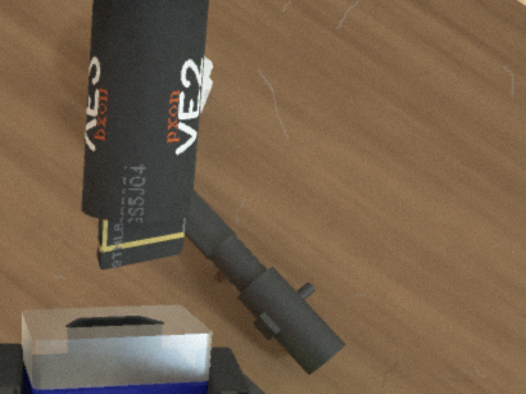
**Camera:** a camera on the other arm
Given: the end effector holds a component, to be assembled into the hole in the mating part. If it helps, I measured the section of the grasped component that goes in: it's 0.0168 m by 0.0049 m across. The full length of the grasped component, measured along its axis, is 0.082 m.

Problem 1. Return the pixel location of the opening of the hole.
x=112, y=321
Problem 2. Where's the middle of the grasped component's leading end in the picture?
x=133, y=258
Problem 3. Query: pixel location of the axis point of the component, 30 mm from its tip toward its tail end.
x=147, y=50
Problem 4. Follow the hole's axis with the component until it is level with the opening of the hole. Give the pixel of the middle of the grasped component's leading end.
x=130, y=342
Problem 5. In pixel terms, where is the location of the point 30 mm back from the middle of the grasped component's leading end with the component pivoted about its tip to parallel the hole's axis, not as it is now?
x=141, y=50
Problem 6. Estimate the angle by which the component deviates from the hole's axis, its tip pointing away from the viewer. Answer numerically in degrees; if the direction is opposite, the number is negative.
+5
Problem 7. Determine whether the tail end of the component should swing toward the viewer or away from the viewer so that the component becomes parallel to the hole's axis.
away
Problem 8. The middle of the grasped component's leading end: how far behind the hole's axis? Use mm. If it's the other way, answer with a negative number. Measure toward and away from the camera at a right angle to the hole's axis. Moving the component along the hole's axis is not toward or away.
-12.4
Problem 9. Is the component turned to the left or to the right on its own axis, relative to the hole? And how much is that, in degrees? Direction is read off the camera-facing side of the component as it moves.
right, 27°
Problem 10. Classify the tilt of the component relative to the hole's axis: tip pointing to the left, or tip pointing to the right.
left
